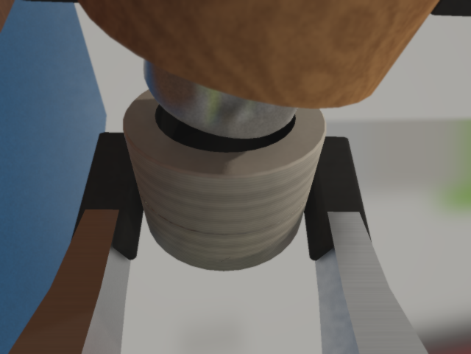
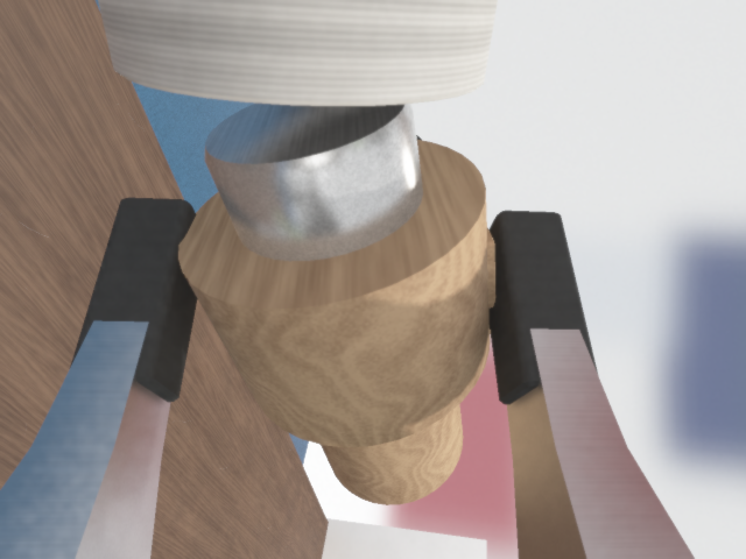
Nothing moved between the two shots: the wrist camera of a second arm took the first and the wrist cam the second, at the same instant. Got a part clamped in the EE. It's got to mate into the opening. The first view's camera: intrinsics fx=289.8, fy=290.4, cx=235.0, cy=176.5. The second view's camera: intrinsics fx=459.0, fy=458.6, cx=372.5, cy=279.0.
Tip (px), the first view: [222, 89]
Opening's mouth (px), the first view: [226, 110]
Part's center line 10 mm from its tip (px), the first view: [238, 28]
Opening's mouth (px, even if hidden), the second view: [308, 69]
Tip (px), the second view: [305, 116]
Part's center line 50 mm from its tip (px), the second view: [378, 380]
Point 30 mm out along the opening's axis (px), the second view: [312, 300]
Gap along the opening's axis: 5.5 mm
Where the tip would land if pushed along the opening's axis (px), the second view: [303, 65]
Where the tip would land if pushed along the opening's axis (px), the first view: [222, 118]
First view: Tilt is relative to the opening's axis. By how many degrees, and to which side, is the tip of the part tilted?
14° to the left
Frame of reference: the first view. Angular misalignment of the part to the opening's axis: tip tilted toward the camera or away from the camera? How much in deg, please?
Away, 7°
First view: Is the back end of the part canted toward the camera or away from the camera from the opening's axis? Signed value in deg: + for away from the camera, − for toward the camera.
-7
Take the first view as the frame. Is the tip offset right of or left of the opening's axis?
Left
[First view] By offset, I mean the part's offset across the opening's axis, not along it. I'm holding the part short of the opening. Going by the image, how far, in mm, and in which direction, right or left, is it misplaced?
0.7 mm, left
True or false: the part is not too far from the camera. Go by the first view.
True
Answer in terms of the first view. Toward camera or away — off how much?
2.7 mm toward the camera.
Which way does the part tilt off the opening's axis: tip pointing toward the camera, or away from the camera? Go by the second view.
Toward
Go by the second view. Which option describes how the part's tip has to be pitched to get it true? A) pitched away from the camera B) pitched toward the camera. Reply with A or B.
A
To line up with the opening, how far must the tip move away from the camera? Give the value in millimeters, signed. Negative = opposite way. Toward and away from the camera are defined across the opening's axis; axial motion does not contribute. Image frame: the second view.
-2.8
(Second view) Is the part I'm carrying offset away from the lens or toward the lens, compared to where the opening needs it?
It's offset away from the lens.
